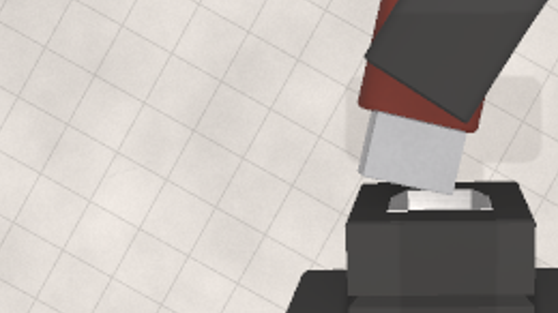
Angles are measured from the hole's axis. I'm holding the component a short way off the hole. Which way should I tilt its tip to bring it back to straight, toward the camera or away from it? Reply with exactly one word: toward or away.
away
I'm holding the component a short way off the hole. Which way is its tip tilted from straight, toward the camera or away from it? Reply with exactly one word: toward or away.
toward
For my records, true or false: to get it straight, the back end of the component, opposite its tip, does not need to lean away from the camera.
True
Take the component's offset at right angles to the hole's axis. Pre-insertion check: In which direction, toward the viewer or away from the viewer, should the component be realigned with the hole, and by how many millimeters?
Toward the viewer, 2.8 mm
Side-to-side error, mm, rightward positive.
-6.3 mm
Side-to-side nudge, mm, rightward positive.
6.3 mm
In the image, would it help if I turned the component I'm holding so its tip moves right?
Yes
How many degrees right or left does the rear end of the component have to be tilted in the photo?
14° left.
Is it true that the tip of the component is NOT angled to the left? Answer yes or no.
no
